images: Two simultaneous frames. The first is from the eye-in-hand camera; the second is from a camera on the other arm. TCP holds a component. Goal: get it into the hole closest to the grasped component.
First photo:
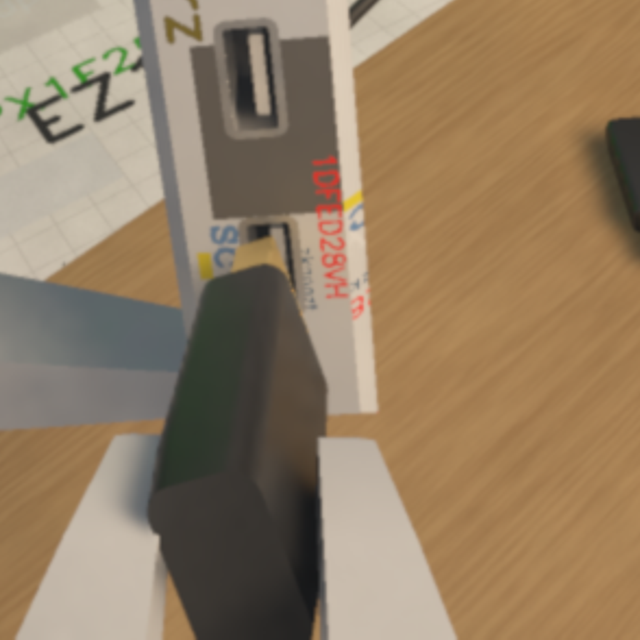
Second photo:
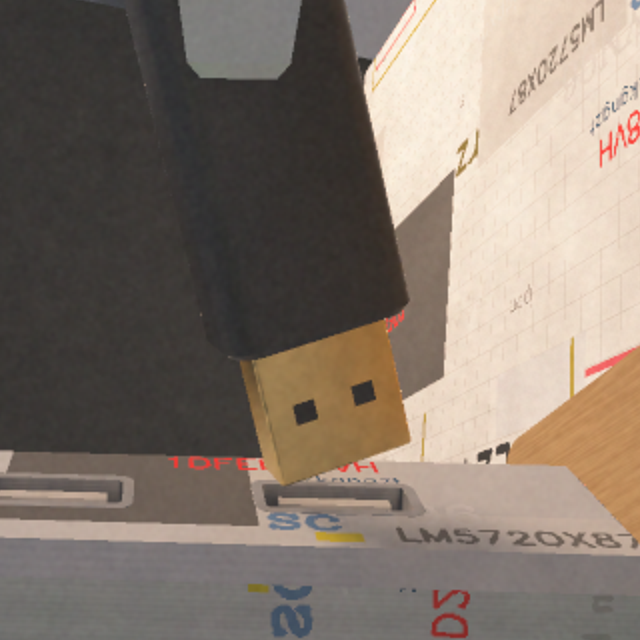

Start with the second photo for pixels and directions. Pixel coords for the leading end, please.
(338, 456)
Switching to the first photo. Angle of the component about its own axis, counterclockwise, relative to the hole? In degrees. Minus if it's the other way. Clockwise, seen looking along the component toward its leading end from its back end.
15
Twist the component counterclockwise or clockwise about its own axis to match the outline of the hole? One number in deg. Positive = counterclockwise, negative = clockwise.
-15
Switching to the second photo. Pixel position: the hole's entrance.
(336, 497)
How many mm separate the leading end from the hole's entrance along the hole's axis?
3.7 mm
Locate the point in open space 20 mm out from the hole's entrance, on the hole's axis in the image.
(344, 269)
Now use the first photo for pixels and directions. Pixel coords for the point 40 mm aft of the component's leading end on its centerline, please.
(239, 513)
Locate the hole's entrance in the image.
(272, 267)
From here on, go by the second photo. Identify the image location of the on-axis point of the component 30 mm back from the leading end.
(260, 118)
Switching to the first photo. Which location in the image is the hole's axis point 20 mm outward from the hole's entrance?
(272, 397)
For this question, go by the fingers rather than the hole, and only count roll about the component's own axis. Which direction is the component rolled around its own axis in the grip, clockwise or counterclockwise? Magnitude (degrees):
counterclockwise, 20°
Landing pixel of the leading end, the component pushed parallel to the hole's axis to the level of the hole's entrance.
(272, 268)
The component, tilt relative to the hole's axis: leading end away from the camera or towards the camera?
away
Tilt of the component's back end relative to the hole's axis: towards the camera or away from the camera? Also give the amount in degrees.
towards, 14°
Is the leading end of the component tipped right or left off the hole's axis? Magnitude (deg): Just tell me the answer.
right, 4°
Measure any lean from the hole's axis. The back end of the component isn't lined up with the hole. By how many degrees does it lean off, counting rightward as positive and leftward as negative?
-4°
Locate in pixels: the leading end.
(272, 289)
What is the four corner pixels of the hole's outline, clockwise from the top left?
(245, 224), (289, 221), (298, 309), (256, 312)
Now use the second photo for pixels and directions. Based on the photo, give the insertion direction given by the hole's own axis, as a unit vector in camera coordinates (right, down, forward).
[-0.01, 0.99, 0.11]
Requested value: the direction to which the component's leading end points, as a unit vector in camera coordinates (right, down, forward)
[0.24, 0.96, 0.14]
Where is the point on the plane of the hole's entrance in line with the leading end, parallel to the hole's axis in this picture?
(336, 497)
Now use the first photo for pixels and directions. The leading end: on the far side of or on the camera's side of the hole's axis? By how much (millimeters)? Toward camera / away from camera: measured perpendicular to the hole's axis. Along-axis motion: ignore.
far side, 0.1 mm
